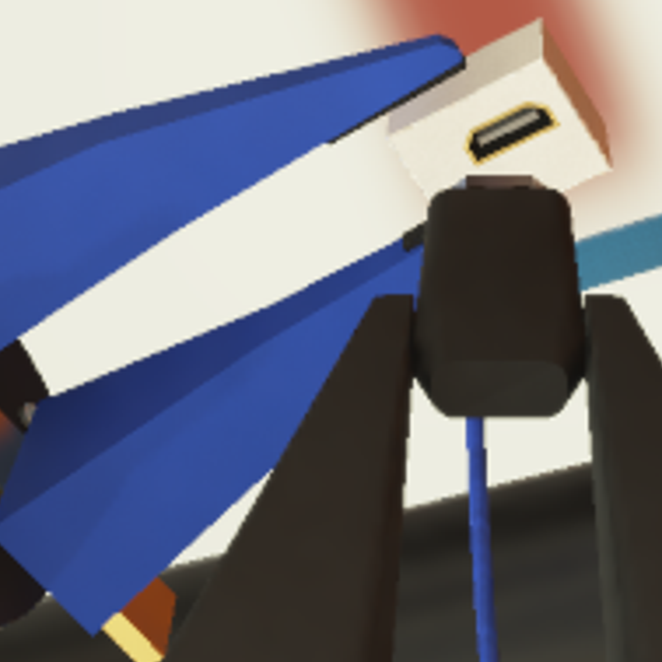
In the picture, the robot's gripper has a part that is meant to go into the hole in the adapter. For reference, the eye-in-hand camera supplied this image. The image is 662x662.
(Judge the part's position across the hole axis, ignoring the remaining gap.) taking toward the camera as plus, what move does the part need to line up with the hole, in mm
-5 mm

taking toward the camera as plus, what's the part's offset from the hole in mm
+5 mm

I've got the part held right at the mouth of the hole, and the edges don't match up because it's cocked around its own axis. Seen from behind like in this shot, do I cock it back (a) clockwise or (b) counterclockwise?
b

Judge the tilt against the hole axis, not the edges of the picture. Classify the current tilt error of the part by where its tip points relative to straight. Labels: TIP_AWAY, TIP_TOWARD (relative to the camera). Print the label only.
TIP_AWAY

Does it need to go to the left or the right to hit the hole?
right

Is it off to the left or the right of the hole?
left

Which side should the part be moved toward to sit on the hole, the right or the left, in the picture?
right
